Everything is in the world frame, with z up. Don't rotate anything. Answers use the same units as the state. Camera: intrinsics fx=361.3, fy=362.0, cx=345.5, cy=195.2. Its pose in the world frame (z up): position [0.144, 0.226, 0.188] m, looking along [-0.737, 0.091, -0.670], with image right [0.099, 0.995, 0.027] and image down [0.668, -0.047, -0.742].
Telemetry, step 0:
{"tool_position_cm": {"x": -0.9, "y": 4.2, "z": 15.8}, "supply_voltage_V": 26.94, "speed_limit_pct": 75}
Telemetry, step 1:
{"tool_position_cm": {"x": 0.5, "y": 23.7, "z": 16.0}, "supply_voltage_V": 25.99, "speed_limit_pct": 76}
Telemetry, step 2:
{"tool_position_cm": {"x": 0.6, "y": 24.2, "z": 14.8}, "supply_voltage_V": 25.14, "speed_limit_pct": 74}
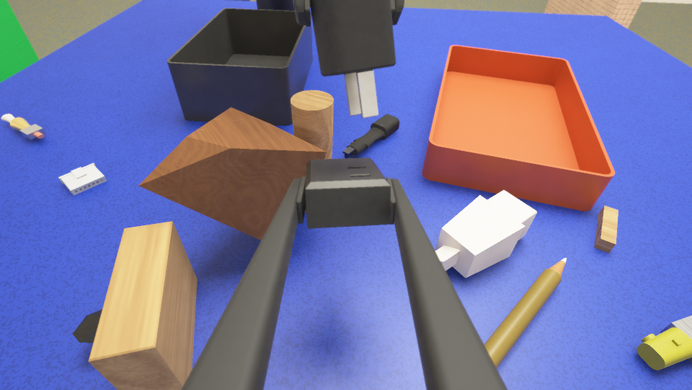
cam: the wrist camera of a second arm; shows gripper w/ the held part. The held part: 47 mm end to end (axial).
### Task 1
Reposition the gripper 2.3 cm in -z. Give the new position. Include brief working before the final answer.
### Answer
Now at {"x": 0.6, "y": 24.2, "z": 14.8}
Move by {"x": 0.0, "y": 0.0, "z": -2.3}
x: 0.6 + 0.0 = 0.6
y: 24.2 + 0.0 = 24.2
z: 14.8 - 2.3 = 12.5
So: {"x": 0.6, "y": 24.2, "z": 12.5}
